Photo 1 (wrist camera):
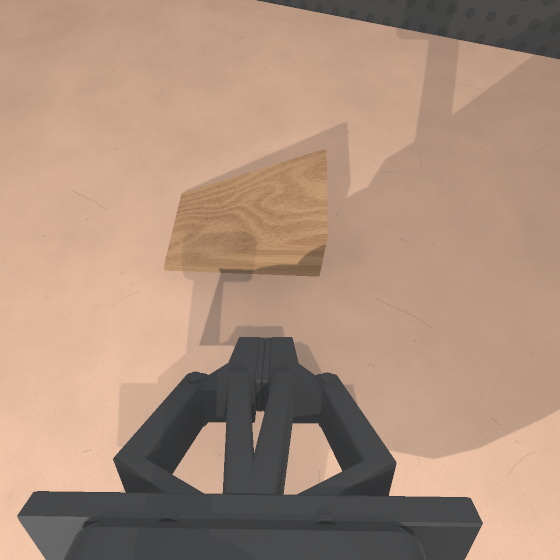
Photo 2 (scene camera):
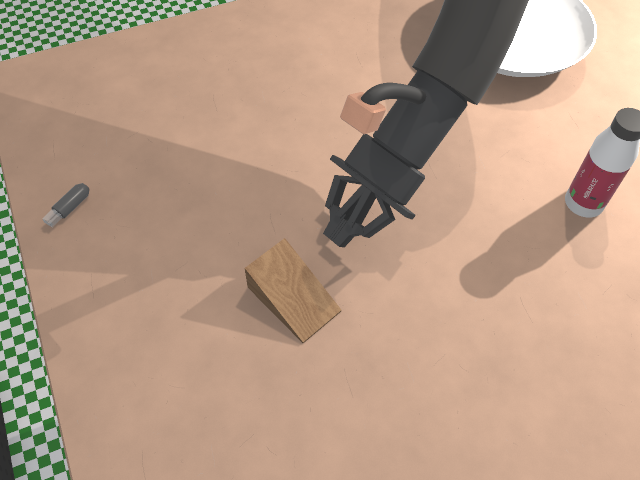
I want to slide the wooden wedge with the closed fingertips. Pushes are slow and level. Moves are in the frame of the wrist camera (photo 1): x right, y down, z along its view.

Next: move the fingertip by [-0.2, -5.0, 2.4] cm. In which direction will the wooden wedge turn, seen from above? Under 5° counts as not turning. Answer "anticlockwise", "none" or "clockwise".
none

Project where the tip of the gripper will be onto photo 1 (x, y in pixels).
[264, 241]

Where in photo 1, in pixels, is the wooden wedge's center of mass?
[265, 220]

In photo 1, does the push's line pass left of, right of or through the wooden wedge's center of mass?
Through it
